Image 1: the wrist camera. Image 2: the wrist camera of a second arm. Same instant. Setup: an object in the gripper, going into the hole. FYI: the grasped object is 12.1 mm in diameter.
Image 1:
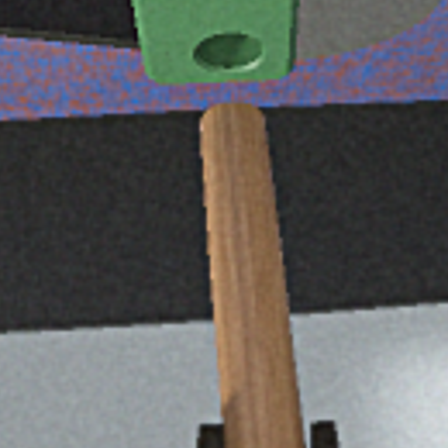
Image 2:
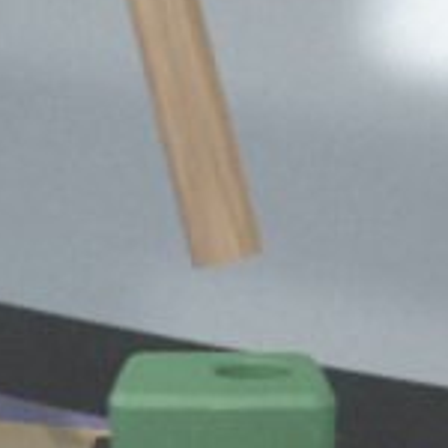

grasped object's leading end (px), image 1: (232, 123)
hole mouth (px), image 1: (229, 53)
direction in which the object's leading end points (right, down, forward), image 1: [-0.09, -0.77, 0.63]
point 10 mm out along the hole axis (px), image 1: (231, 96)
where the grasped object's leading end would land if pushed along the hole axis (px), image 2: (228, 368)
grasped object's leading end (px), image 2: (228, 260)
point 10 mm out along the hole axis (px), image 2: (254, 311)

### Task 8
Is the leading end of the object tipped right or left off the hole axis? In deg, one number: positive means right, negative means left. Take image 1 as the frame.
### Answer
-2

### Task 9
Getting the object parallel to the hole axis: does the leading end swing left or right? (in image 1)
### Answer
right
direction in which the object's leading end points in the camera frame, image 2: [0.24, 0.97, 0.04]

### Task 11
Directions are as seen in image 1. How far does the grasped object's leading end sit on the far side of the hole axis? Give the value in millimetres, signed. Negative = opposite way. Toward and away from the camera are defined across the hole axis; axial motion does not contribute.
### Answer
-4.5

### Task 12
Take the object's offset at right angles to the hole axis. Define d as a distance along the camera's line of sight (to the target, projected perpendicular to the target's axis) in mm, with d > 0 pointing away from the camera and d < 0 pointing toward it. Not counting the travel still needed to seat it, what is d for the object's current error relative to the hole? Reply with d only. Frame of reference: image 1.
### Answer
-4.5
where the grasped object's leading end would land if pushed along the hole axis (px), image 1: (229, 41)
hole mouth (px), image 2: (254, 368)
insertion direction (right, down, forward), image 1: [-0.05, -0.90, 0.42]
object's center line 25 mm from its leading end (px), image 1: (243, 229)
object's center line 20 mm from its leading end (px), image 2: (198, 143)
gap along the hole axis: 18.7 mm

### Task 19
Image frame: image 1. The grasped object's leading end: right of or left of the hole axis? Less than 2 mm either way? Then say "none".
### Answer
none

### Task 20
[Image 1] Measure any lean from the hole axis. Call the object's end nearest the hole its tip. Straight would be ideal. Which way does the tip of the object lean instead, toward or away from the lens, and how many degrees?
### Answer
Away from the lens, 14°

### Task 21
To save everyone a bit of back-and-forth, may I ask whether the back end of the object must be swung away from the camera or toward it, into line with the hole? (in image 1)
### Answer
Away

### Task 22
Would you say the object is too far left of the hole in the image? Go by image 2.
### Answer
Yes

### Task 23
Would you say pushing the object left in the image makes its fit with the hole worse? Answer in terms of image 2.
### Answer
Yes
